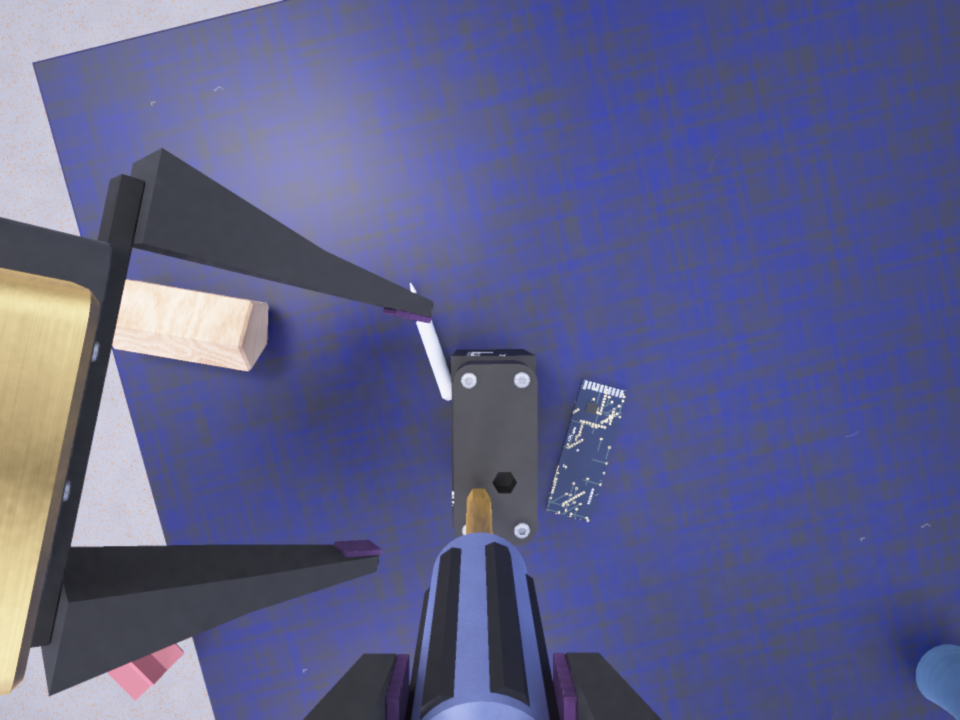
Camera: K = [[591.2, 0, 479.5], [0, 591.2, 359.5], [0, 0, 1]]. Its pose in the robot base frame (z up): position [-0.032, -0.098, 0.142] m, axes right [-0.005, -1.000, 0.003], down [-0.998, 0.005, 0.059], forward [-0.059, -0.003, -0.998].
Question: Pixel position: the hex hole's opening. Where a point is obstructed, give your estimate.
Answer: [504, 482]

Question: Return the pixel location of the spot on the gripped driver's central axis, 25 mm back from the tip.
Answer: [479, 529]

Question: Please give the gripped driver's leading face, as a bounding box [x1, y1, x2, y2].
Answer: [469, 489, 488, 506]

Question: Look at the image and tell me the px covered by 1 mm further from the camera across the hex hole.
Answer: 2.8

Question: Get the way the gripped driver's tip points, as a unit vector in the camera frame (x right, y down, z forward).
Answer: [-0.01, -0.14, 0.99]

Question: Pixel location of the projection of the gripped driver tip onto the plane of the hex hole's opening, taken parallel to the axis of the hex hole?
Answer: [478, 493]

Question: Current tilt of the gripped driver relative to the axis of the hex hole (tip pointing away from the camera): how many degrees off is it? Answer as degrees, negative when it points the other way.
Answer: -5

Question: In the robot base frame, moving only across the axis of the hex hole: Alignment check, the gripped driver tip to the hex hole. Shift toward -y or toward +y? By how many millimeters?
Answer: 9.1 mm -y

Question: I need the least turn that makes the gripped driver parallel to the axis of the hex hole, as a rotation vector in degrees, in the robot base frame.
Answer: [0, 5, 0]

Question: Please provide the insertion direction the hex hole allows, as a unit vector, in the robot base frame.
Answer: [0.00, 0.00, -1.00]

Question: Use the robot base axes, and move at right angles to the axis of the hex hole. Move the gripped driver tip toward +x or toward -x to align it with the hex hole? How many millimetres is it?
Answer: 3.8 mm +x

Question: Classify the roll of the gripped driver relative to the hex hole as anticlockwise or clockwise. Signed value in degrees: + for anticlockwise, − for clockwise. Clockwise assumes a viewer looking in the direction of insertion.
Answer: 0

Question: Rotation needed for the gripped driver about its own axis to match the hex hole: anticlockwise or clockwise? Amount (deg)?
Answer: 0 degrees

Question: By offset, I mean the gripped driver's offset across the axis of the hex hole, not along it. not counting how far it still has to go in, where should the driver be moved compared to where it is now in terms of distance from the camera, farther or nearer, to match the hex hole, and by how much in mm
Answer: nearer, 3.1 mm

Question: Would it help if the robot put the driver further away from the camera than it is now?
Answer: No
